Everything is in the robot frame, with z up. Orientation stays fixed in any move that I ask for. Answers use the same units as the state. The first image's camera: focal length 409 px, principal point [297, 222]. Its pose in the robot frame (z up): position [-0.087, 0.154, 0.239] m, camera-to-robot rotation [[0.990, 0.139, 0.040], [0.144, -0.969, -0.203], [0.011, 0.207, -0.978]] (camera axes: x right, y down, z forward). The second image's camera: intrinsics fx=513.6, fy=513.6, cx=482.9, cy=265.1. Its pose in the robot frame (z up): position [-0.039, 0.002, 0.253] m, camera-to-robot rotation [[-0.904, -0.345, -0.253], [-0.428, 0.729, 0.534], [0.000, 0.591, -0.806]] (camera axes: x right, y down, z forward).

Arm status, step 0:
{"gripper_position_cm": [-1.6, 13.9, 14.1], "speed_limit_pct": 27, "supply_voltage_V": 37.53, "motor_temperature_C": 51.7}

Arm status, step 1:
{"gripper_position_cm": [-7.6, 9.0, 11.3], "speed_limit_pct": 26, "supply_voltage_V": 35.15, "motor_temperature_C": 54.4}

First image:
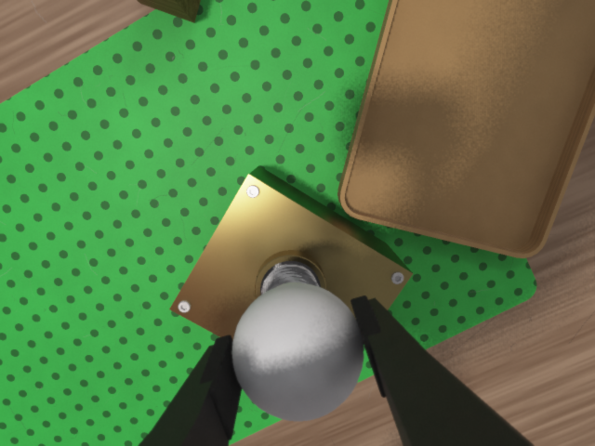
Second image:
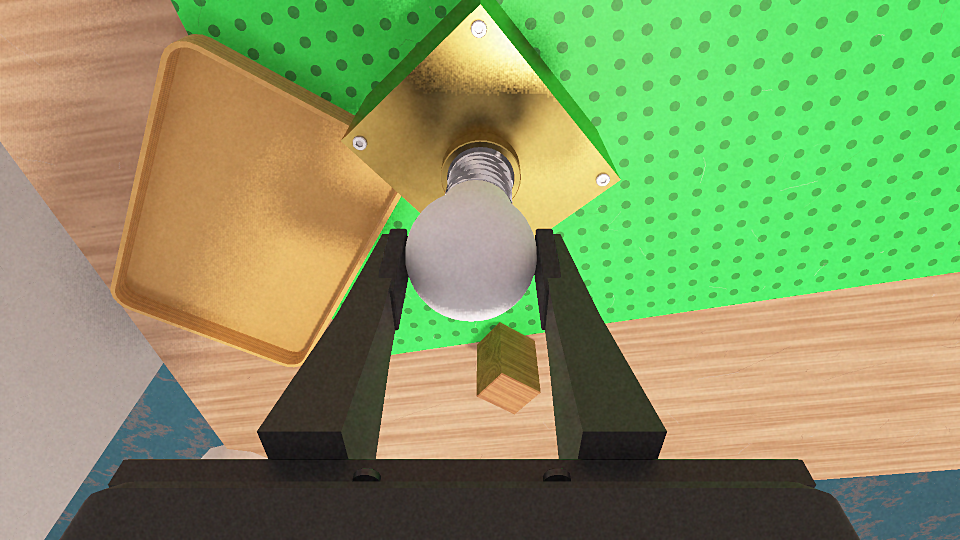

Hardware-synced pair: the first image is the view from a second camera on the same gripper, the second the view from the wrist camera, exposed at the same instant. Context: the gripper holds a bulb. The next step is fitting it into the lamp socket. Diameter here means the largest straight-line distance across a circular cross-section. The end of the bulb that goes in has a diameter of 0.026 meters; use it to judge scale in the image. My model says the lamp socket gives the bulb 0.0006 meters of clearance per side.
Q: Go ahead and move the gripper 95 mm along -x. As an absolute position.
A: [-17.1, 9.0, 11.3]
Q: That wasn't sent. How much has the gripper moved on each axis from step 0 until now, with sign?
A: [-6.0, -4.9, -2.8]
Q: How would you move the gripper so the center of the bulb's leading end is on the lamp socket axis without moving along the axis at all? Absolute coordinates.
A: [-7.6, 9.0, 11.3]
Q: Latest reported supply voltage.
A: 35.15 V
